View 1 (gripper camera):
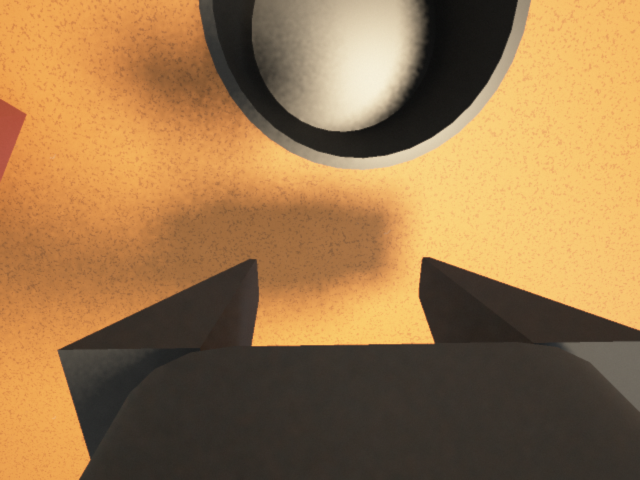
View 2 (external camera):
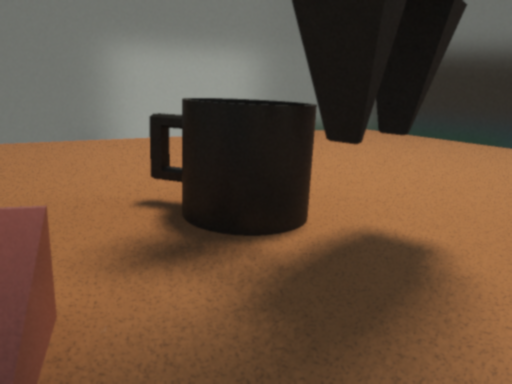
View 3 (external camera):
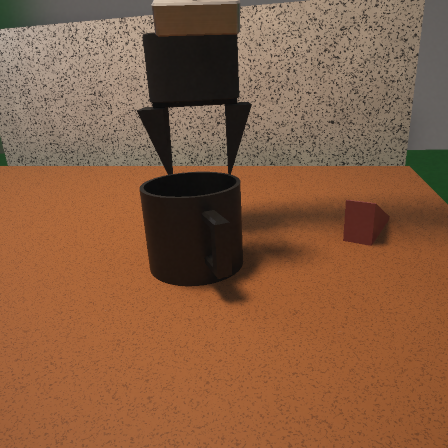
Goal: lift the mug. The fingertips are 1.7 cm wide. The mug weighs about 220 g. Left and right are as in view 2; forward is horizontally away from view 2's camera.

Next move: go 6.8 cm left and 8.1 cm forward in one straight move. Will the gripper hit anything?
Yes
